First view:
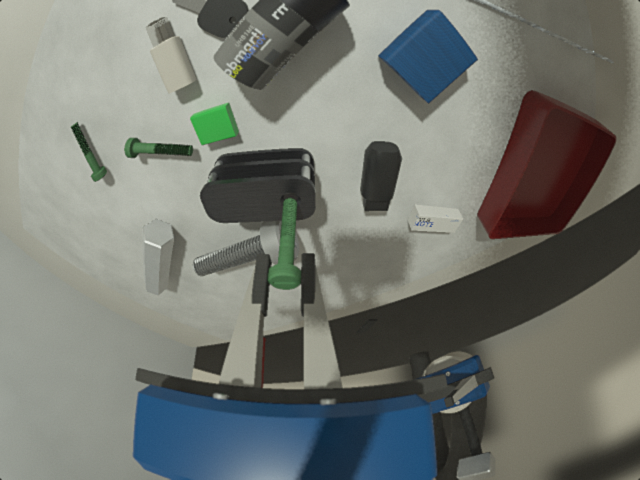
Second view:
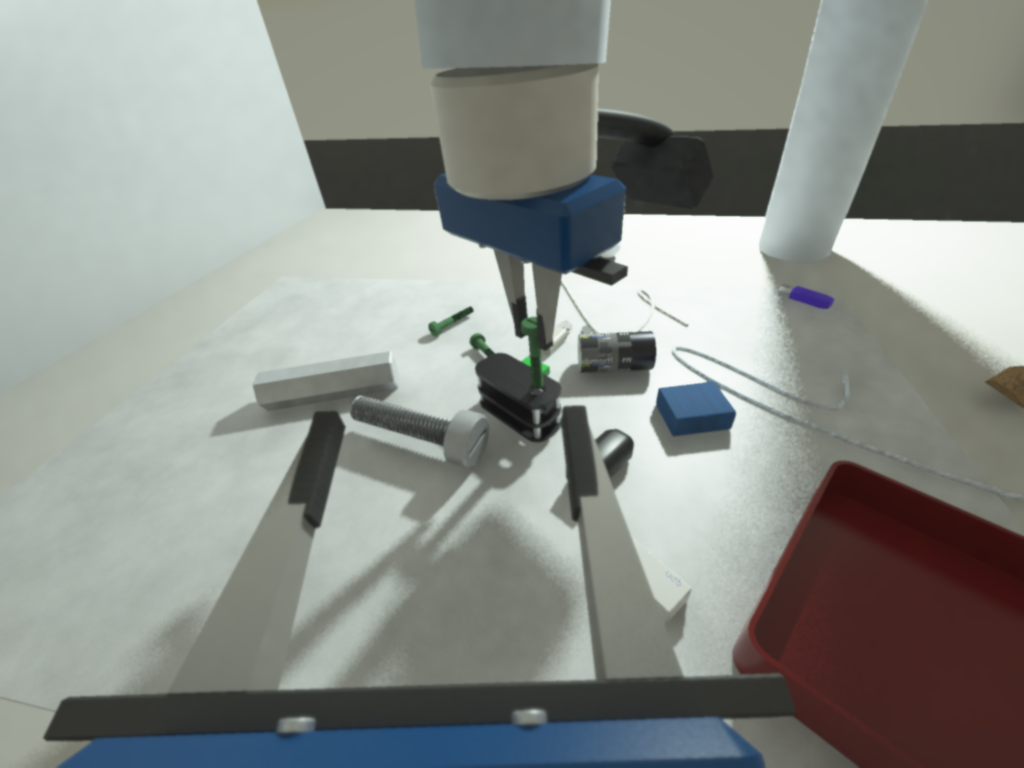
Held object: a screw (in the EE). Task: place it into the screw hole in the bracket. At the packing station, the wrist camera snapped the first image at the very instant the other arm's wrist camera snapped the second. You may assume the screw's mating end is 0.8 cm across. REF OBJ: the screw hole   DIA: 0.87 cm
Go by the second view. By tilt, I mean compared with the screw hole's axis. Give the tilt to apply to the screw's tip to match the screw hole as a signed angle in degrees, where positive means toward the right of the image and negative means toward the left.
-1.6°

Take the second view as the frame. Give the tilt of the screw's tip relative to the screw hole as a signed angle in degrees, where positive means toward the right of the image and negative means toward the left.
+1.6°

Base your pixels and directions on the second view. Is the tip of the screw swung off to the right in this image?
Yes.
